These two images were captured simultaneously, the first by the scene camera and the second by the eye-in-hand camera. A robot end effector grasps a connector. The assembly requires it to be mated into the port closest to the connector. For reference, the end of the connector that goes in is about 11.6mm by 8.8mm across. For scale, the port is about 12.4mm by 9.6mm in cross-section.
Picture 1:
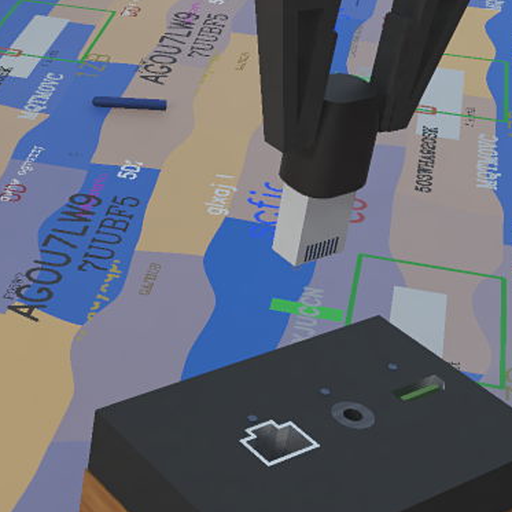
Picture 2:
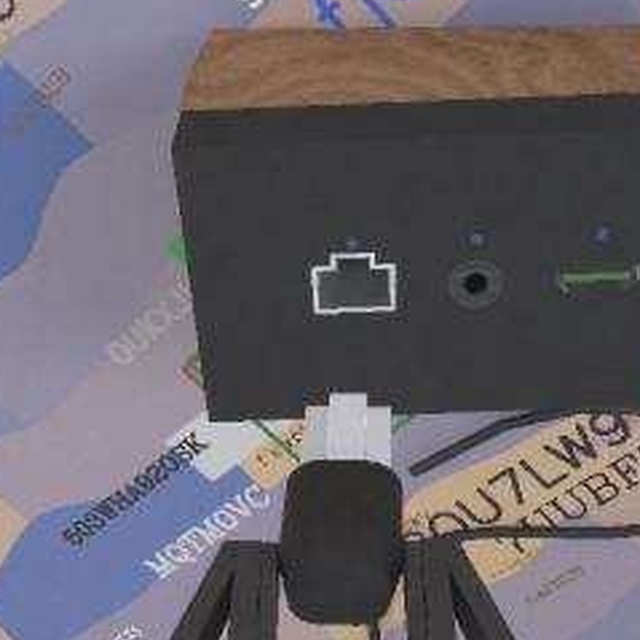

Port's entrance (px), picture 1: (279, 443)
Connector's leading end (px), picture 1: (307, 251)
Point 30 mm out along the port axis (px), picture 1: (309, 320)
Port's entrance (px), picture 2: (353, 288)
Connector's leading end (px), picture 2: (348, 425)
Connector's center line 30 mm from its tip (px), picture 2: (339, 577)
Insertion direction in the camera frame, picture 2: [-0.02, -0.59, 0.81]
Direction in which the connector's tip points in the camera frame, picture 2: [0.02, -0.60, 0.80]
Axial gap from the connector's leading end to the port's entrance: 44.0 mm
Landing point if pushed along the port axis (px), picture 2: (346, 272)
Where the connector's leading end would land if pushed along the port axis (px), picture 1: (265, 436)
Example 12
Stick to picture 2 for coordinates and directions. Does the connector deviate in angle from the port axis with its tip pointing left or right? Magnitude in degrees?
Right, 3 degrees
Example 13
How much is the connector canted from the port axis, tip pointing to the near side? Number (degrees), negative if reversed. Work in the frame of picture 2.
1
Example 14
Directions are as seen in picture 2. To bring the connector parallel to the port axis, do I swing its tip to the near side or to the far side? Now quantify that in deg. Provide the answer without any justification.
Far side, 1 degree
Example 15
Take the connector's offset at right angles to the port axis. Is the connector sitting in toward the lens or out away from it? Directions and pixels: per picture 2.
in
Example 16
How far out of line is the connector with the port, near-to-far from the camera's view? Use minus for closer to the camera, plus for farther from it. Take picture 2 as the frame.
-3.2 mm
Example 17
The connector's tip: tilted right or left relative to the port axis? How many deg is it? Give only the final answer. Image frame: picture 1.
Right, 1 degree
